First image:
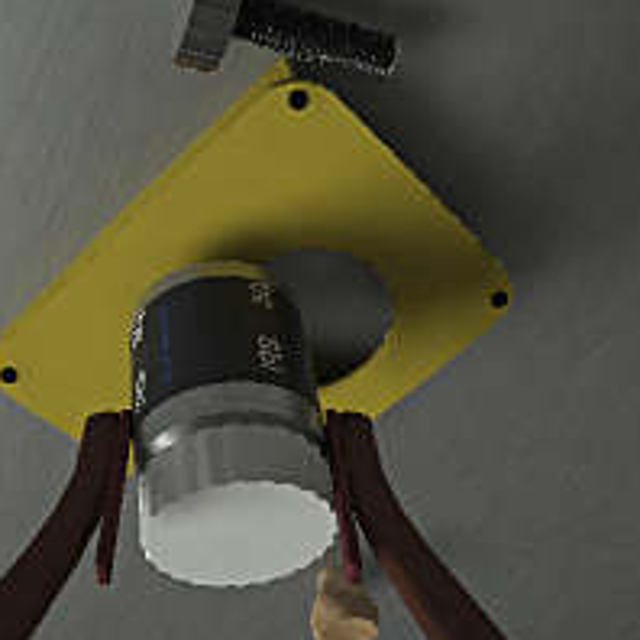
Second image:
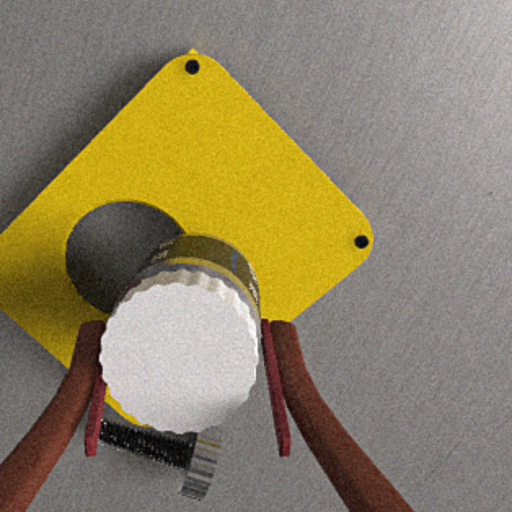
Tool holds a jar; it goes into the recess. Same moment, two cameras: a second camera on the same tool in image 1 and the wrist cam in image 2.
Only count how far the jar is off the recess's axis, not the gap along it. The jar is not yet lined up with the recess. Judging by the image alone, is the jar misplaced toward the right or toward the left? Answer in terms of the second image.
Toward the right
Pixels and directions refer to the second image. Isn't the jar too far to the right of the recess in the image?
Yes
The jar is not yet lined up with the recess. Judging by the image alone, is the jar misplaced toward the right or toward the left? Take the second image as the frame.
Toward the right
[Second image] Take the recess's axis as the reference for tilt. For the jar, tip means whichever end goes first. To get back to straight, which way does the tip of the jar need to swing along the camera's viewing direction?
Toward the camera
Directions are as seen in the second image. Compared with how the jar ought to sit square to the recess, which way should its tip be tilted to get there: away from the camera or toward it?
Toward it
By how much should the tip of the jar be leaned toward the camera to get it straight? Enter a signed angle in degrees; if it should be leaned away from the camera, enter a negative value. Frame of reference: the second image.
8°
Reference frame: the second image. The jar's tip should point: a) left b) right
a
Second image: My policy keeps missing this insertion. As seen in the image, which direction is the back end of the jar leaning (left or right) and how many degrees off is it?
Left, 3 degrees
